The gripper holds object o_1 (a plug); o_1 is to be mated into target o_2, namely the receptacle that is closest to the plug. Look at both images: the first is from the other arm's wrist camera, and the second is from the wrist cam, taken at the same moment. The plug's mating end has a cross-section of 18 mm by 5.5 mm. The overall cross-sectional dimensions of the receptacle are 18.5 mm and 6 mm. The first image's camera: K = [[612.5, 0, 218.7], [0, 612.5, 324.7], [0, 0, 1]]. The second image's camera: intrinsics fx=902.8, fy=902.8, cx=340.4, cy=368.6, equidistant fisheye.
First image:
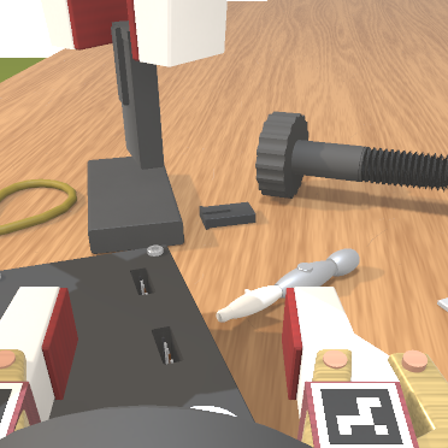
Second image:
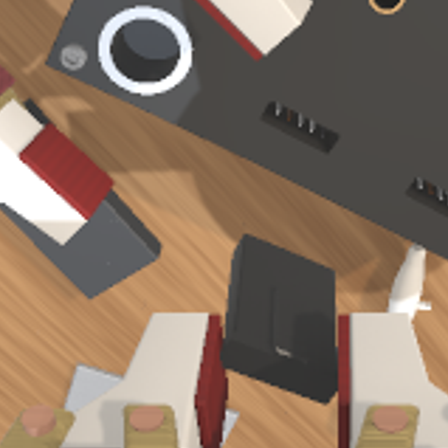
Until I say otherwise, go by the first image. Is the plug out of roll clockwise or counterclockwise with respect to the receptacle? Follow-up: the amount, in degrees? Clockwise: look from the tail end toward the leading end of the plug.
Counterclockwise, 2°
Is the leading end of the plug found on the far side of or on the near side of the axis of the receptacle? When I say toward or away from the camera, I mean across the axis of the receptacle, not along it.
Near side
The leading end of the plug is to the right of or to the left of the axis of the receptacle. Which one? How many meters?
Left, 0.0009 m
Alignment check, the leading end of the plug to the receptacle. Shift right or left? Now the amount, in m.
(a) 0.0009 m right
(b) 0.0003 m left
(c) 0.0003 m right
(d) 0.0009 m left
a
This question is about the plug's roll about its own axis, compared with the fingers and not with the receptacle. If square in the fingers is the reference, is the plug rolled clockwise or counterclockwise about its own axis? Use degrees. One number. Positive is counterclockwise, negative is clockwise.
-29
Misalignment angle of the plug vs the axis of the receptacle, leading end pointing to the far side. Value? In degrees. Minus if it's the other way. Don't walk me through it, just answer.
-2
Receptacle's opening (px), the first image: (166, 344)
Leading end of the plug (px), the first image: (144, 157)
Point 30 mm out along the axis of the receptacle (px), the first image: (157, 252)
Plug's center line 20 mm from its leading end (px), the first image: (136, 67)
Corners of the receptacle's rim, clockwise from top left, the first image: (150, 329), (170, 326), (184, 360), (163, 364)
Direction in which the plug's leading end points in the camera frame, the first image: [0.03, 0.85, 0.53]
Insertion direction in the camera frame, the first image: [0.03, 0.83, 0.56]
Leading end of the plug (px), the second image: (283, 261)
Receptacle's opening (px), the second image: (300, 127)
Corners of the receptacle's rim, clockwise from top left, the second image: (271, 99), (341, 135), (328, 154), (258, 119)
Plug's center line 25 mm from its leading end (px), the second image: (280, 358)
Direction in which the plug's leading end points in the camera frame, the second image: [-0.03, -0.69, 0.72]
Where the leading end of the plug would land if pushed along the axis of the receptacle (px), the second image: (294, 119)
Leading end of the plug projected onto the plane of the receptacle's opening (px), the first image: (164, 349)
